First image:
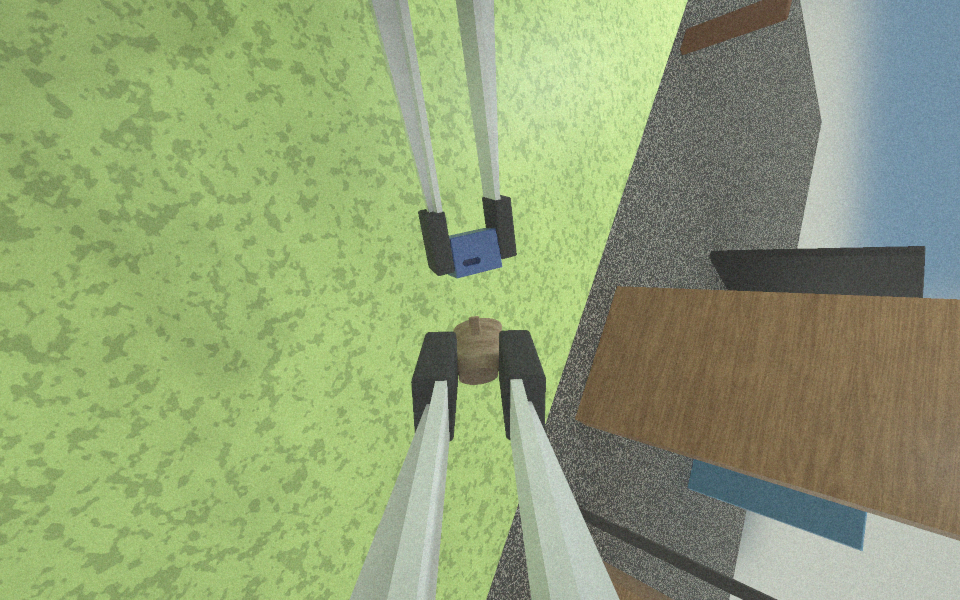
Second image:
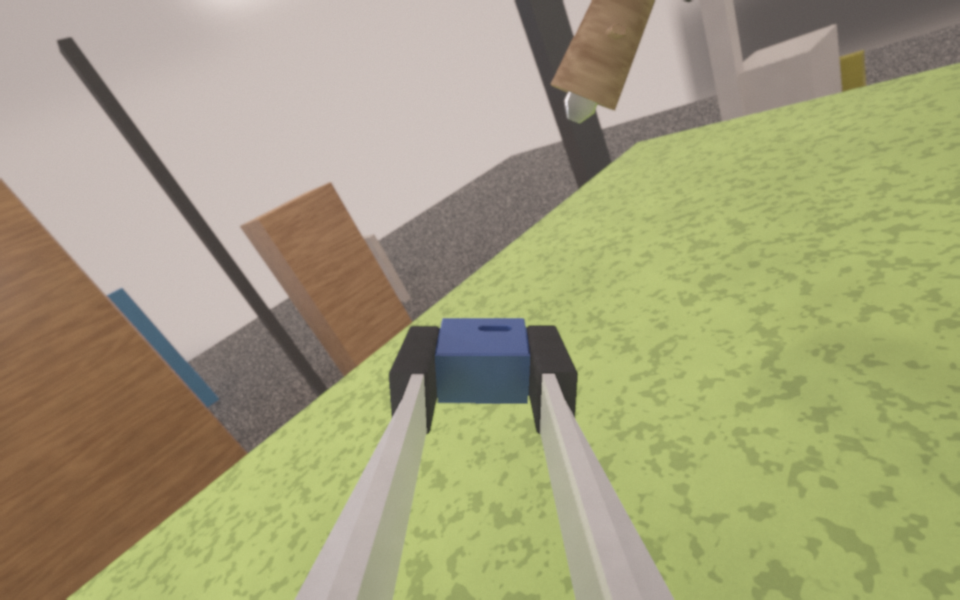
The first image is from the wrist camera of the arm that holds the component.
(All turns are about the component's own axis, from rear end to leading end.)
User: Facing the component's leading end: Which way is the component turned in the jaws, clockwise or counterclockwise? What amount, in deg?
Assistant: 7° clockwise
